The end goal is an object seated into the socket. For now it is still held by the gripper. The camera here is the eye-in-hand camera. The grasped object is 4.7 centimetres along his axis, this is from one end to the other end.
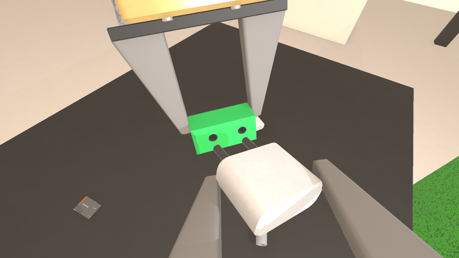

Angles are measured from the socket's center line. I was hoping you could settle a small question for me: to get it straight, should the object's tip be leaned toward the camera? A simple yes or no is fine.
No

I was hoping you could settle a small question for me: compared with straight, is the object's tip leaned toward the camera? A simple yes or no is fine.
Yes

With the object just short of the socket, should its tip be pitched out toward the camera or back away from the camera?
Back away from the camera

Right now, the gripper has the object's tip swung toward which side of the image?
Left

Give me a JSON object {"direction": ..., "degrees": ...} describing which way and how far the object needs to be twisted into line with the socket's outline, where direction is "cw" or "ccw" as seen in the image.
{"direction": "ccw", "degrees": 16}

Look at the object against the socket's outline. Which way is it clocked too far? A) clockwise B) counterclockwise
A

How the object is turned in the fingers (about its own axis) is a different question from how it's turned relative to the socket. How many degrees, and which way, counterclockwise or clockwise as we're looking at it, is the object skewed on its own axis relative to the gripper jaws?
20 degrees clockwise

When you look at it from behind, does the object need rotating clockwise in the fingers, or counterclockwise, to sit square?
counterclockwise

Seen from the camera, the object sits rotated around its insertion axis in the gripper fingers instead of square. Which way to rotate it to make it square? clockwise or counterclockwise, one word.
counterclockwise

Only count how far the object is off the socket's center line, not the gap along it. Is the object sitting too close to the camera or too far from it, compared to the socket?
Too close

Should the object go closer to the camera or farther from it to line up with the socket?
Farther
